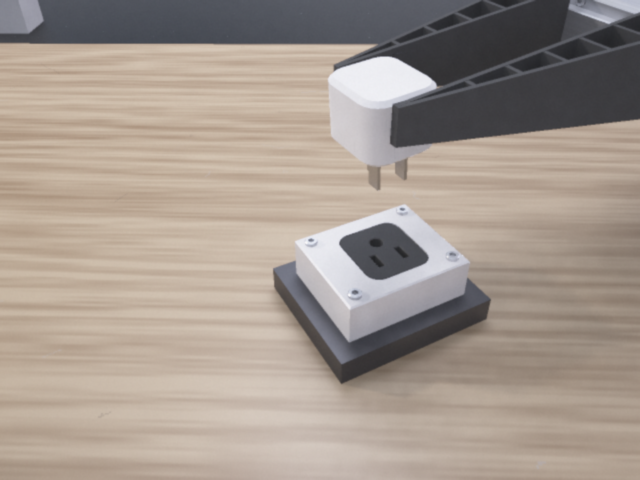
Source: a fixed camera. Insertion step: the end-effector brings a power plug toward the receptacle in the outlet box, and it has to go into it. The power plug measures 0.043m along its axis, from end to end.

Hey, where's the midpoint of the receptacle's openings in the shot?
x=383, y=249

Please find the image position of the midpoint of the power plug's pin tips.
x=380, y=176

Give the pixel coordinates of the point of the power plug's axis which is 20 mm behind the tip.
x=380, y=133

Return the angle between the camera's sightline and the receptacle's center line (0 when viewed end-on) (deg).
51

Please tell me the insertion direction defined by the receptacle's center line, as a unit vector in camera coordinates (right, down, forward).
[0.01, 0.78, 0.62]

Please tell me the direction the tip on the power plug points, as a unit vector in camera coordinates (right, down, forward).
[0.06, 0.77, 0.64]

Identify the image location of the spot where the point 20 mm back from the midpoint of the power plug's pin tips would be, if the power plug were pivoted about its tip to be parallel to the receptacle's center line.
x=383, y=132

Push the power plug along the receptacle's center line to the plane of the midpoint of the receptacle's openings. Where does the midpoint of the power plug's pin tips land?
x=376, y=246

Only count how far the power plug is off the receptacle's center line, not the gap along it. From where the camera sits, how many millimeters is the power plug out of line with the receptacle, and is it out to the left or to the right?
3.0 mm, to the left

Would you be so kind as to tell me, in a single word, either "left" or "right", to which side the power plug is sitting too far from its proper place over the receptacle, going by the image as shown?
left

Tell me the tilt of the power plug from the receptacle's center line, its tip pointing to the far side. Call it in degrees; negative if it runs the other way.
2

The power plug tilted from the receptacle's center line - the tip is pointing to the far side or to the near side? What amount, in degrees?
2° to the far side

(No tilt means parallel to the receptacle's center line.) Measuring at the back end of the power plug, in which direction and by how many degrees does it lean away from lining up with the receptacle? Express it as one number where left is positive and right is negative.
+3°

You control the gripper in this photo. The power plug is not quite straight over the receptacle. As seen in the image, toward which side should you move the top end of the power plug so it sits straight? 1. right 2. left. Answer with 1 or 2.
1
